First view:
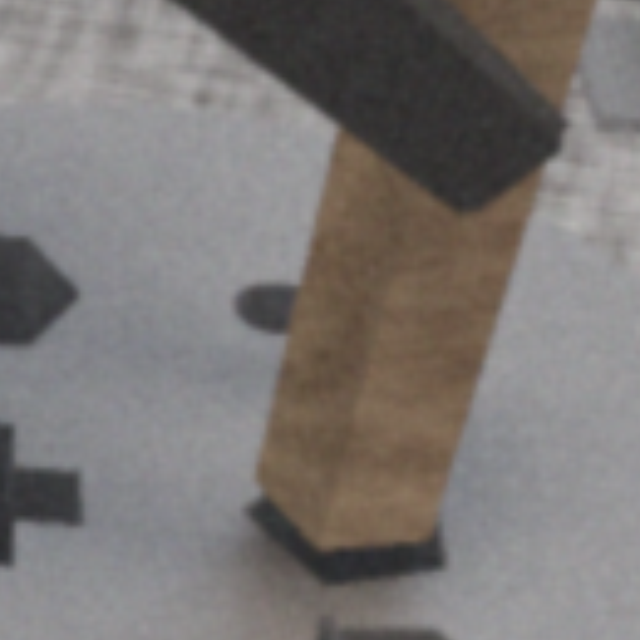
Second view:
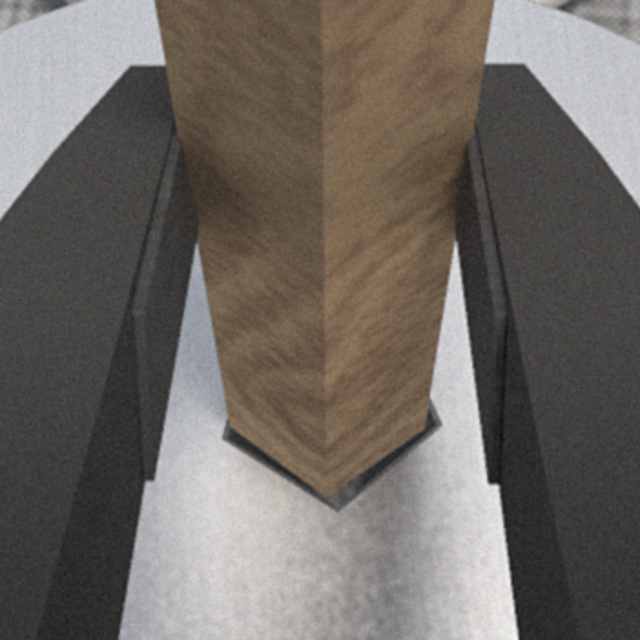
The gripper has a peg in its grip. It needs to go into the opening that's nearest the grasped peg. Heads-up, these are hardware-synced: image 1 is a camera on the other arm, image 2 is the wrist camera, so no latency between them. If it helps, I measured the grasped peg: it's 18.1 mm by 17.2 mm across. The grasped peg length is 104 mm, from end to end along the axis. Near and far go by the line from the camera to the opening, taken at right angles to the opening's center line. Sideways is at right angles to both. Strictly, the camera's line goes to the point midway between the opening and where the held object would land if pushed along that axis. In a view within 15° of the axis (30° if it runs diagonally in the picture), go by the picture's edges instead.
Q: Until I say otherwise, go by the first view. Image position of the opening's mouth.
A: (352, 519)
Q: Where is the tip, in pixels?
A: (346, 501)
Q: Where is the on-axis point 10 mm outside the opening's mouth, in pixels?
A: (374, 442)
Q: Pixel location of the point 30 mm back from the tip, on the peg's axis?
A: (415, 253)
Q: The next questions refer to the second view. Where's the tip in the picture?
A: (327, 400)
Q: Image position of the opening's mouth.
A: (329, 397)
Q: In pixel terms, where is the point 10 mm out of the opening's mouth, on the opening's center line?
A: (329, 361)
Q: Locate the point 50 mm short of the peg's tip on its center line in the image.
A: (325, 161)
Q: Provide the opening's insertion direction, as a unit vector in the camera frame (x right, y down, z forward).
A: [0.05, 0.46, 0.88]
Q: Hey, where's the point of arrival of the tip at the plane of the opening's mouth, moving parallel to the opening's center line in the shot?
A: (327, 407)
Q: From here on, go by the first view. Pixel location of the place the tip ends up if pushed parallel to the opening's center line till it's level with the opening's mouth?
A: (342, 516)
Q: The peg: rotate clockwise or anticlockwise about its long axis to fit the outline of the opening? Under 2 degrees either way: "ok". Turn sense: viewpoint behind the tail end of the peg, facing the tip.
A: Anticlockwise
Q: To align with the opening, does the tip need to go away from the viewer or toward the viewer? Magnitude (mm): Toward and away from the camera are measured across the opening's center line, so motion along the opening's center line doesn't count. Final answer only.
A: Toward, 0.1 mm
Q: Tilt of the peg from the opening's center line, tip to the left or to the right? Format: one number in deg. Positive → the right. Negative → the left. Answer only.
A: 0.0
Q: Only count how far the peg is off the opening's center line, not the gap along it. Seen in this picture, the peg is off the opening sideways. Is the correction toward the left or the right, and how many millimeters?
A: Toward the right, 1.0 mm
